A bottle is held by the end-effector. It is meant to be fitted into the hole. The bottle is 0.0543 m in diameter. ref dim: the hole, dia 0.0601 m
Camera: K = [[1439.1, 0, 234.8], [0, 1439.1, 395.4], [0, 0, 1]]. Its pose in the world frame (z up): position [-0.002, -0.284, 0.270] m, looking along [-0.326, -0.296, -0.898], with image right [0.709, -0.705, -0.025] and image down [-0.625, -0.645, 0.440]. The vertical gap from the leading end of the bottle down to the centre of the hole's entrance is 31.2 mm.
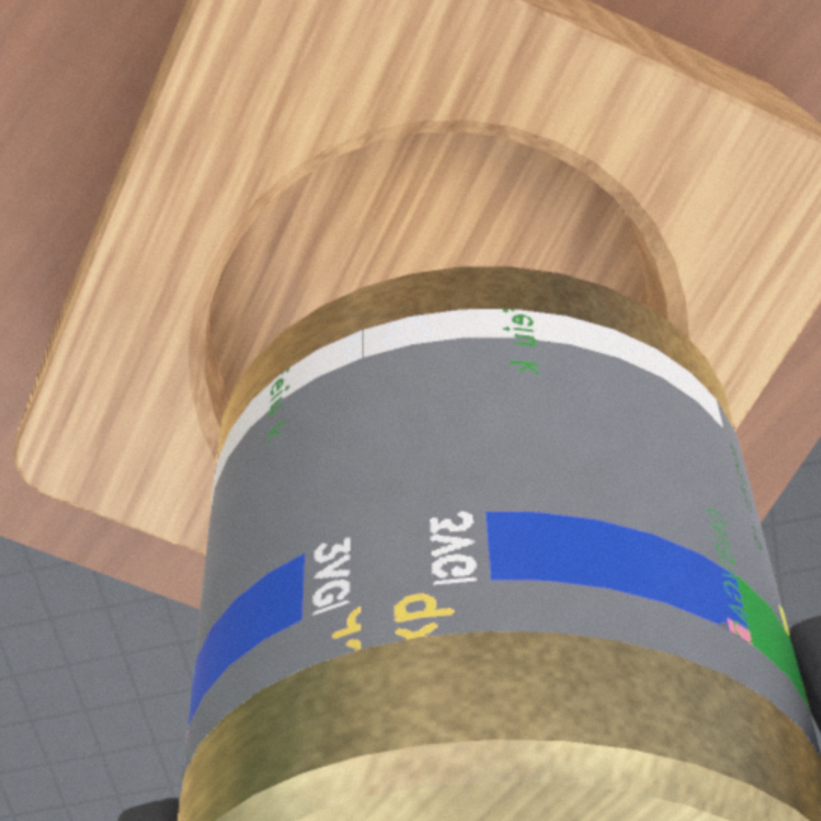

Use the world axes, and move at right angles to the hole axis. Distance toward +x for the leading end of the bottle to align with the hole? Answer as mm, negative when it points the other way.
-2.8
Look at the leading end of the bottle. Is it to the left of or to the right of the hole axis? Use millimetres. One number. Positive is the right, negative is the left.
1.2
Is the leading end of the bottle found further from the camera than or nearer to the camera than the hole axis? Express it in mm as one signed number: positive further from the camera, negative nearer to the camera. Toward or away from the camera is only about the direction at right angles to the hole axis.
-3.7
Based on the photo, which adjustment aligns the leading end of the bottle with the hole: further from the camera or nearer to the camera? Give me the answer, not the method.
Further
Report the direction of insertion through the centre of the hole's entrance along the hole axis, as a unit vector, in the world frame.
[0.00, 0.00, -1.00]
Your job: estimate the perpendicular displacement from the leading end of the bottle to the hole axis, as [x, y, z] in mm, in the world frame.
[-2.8, -2.6, 0.0]
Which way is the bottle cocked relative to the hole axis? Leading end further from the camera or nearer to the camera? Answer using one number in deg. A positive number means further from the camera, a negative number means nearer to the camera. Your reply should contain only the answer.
-16
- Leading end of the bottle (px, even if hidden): [469, 452]
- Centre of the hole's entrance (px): [436, 363]
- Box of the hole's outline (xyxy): [203, 136, 670, 561]
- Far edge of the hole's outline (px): [483, 554]
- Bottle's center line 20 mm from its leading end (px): [479, 597]
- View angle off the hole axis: 26°
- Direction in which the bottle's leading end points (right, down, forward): [0.07, -0.68, 0.73]
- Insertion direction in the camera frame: [0.02, -0.44, 0.90]
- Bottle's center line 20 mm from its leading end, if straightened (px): [494, 551]
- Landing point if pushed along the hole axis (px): [439, 336]
